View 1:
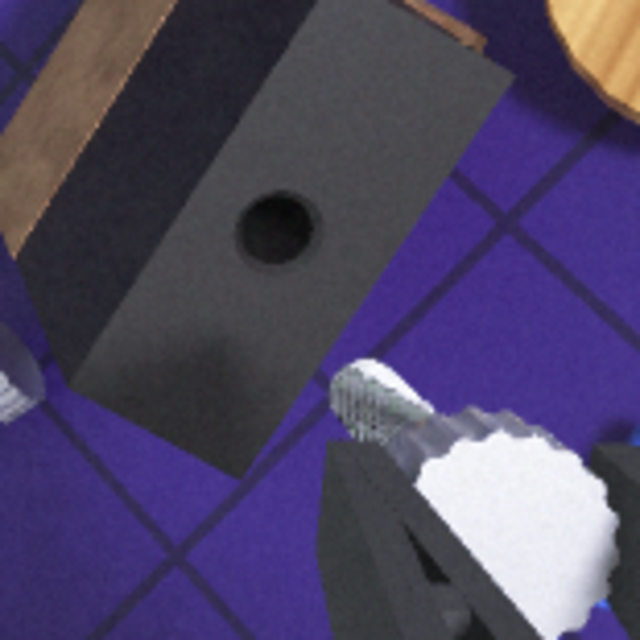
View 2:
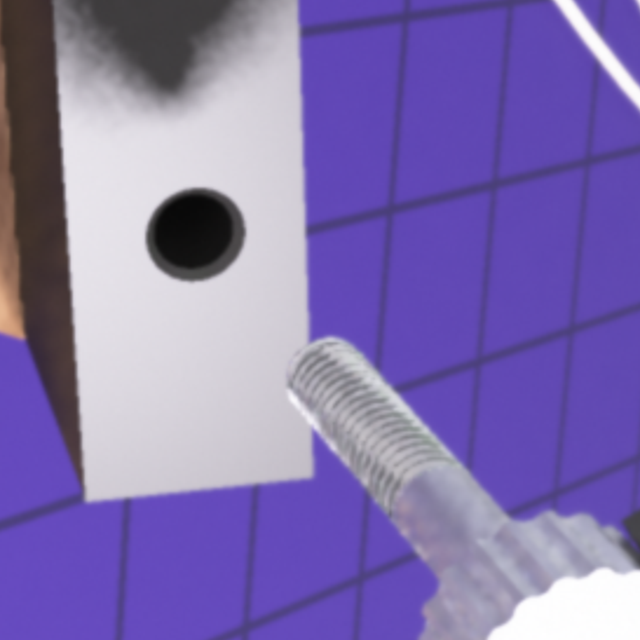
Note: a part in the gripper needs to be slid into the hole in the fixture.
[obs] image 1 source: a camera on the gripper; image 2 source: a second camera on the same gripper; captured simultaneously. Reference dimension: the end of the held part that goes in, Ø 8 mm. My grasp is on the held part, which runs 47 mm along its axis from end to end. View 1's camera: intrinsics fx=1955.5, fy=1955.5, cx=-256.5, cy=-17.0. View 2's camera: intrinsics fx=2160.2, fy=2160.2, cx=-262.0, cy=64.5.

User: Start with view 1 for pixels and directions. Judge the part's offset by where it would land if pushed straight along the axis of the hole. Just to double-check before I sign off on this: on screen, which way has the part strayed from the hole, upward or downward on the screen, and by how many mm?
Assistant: Downward, 2 mm

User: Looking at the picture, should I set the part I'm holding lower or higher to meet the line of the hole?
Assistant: higher

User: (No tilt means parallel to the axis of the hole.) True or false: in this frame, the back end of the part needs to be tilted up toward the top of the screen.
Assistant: False

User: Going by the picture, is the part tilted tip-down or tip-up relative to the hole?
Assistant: tip-down
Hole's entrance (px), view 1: [279, 233]
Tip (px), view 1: [364, 394]
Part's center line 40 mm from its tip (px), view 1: [477, 514]
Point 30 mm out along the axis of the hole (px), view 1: [349, 320]
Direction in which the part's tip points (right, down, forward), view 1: [0.07, -0.06, 1.00]
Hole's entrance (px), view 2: [195, 235]
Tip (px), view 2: [322, 372]
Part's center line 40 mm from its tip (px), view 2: [534, 617]
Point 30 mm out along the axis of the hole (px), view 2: [261, 337]
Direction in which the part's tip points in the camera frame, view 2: [-0.18, -0.36, 0.92]
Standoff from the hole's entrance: 46 mm
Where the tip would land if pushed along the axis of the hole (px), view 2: [210, 207]
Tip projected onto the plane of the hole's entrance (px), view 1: [253, 247]
